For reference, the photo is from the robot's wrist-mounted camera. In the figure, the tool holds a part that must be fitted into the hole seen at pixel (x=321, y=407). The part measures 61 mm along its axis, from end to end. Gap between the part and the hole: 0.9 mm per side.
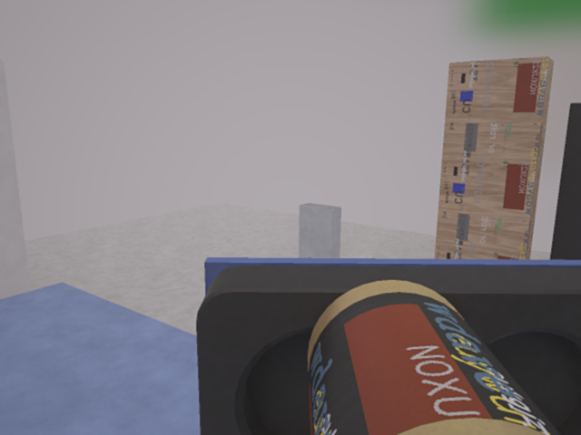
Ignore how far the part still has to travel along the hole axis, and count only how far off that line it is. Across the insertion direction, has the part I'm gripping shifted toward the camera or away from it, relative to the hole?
It has shifted toward the camera.
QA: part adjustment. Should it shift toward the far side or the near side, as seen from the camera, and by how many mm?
Far side, 11 mm
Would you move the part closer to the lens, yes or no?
No
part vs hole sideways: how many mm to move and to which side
18 mm, left
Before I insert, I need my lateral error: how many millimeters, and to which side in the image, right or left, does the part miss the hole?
18 mm, right
